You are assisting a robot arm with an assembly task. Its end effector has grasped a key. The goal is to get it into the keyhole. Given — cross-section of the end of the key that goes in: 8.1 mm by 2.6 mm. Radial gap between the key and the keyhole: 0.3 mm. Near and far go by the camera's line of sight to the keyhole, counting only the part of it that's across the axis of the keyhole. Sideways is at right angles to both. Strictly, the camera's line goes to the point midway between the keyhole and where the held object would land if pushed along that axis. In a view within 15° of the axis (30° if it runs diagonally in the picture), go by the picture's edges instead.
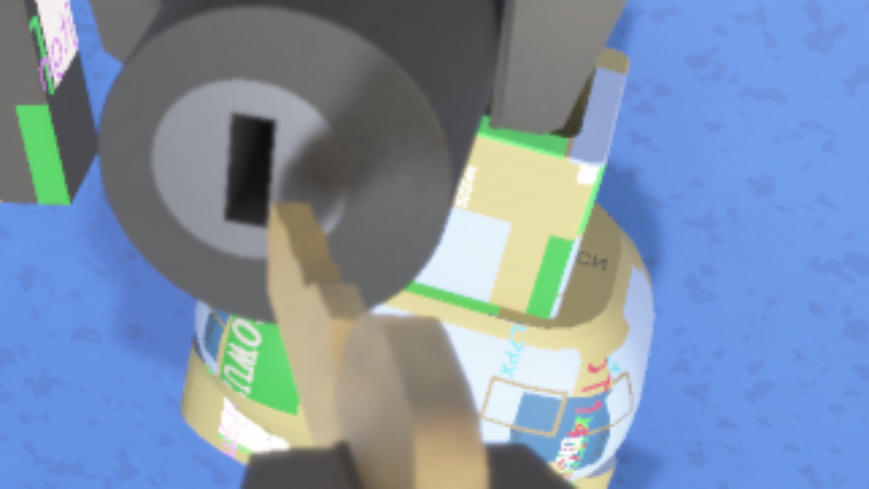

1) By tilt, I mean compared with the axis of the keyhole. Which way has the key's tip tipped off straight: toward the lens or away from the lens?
Away from the lens, by 12°.
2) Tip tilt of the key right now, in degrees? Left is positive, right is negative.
+18°
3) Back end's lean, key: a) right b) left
a
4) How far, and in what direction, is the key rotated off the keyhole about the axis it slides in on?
4 degrees clockwise
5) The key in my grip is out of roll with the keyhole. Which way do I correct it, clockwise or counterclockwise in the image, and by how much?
Counterclockwise, by 4°.
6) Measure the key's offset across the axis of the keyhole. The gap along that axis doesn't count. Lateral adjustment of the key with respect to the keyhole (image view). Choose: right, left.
Left
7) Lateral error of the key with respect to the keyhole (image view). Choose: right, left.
Right
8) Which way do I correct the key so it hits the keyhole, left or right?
left
